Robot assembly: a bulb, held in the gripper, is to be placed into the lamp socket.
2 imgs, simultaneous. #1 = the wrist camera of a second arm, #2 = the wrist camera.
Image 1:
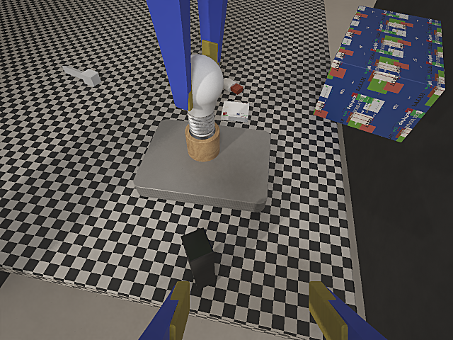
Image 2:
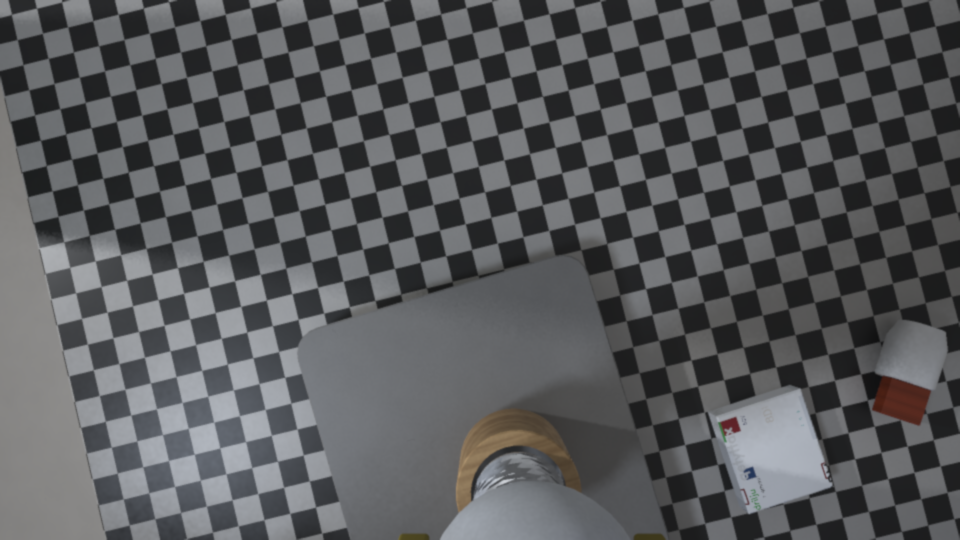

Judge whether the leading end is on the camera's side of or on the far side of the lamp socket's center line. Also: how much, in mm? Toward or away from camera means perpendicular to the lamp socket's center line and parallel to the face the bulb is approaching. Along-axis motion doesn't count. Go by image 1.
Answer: 0 mm

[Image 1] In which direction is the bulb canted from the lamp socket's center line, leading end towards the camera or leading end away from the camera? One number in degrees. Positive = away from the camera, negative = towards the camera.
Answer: 0

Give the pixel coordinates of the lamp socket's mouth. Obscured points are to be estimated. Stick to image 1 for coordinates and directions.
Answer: (202, 130)

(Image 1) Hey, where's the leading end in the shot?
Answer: (202, 128)

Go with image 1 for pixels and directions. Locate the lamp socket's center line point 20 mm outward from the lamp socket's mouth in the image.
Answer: (201, 114)

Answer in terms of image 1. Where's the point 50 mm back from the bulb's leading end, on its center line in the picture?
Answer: (199, 85)

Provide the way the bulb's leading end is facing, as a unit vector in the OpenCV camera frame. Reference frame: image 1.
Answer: [-0.02, 0.61, 0.79]

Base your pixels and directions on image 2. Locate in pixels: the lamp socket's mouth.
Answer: (518, 493)

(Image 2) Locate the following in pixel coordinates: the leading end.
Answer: (519, 496)

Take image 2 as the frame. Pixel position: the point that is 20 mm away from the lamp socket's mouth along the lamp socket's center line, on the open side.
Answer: (523, 522)

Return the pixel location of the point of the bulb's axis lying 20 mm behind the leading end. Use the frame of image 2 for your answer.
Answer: (524, 526)

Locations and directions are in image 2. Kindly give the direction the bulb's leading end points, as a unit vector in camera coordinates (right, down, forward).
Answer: [0.01, 0.02, 1.00]

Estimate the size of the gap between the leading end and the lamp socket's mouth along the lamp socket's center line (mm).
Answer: 2 mm

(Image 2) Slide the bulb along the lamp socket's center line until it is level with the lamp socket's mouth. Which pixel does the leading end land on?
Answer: (518, 493)

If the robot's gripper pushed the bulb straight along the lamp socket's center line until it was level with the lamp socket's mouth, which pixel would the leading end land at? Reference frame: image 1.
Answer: (202, 130)
